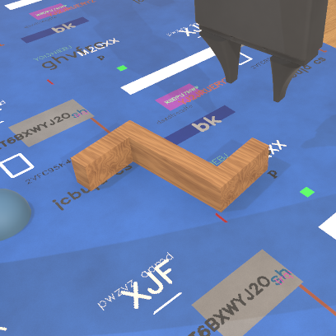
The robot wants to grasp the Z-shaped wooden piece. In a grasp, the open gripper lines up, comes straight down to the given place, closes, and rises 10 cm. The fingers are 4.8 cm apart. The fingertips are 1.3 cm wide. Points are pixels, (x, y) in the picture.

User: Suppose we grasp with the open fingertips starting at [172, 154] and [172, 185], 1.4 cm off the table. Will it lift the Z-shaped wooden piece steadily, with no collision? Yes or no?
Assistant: No
